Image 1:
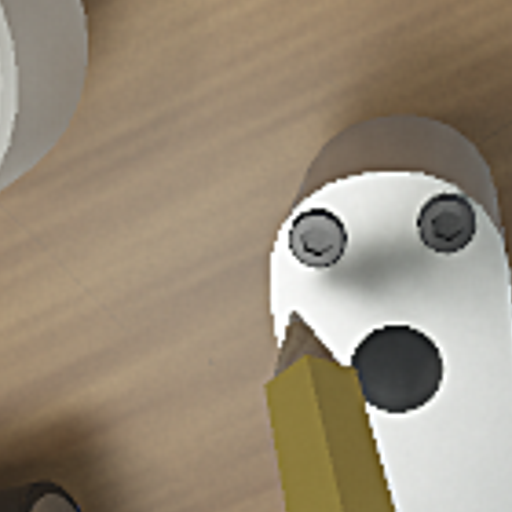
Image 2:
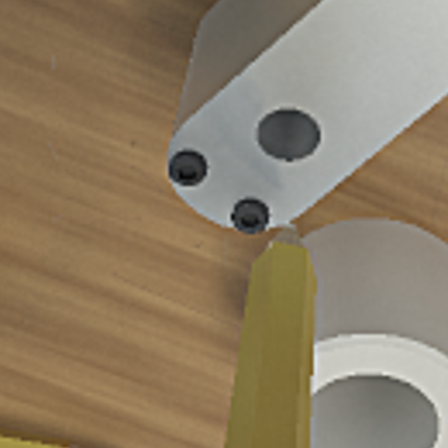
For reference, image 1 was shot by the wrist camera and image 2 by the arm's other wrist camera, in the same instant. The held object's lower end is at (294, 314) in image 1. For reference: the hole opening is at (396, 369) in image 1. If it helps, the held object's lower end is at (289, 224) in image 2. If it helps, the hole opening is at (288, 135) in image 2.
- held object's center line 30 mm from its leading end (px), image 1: (337, 502)
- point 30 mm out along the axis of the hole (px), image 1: (385, 497)
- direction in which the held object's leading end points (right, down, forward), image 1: [-0.20, -0.50, 0.84]
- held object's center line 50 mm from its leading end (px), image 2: (270, 418)
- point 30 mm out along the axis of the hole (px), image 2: (272, 279)
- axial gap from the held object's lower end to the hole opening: 5.2 mm
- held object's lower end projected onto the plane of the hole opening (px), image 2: (291, 200)
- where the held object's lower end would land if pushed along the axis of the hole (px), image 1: (299, 298)
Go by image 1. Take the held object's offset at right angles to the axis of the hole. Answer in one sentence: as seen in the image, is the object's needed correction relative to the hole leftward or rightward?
Its needed correction is rightward.
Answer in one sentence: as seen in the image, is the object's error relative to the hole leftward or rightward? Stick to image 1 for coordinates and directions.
Its error is leftward.
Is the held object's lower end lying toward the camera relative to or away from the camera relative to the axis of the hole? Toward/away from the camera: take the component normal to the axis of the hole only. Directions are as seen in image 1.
toward
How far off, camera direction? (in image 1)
5.3 mm too close to the camera.
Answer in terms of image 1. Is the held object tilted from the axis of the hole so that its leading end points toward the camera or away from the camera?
toward
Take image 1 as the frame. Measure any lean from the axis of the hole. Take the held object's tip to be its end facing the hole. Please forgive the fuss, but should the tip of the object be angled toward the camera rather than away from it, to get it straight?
No
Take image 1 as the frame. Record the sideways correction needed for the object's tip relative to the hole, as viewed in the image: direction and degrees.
Right, 13.5°
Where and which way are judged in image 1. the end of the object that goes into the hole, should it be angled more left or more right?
right
